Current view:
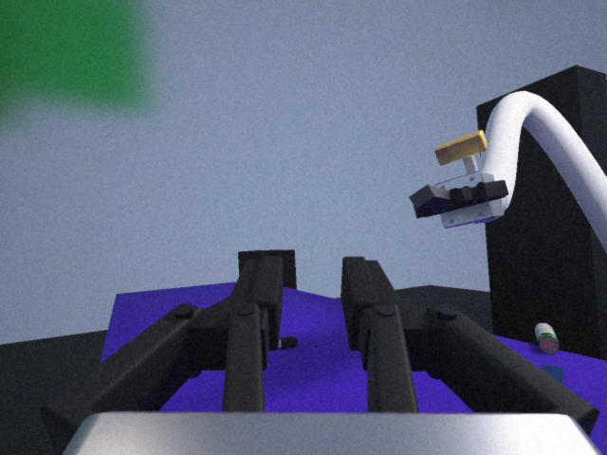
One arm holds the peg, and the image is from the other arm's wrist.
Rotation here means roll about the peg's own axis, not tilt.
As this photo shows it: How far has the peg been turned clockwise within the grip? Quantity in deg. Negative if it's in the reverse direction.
-18

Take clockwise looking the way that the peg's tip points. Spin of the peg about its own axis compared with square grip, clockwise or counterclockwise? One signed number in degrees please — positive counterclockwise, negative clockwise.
-18
